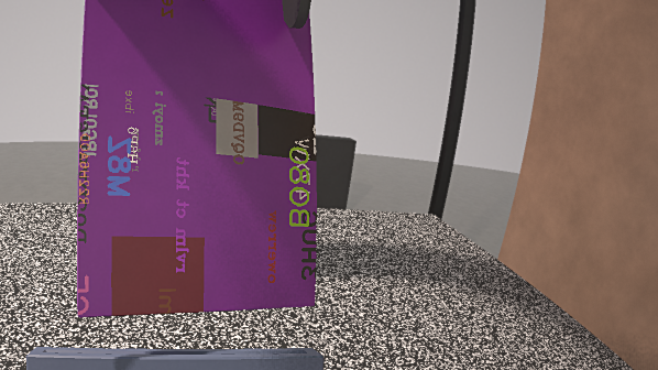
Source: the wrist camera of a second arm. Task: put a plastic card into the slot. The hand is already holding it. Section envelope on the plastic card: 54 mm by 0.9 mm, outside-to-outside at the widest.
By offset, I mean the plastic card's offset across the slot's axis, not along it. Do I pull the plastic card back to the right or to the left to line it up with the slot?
left
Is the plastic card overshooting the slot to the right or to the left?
right
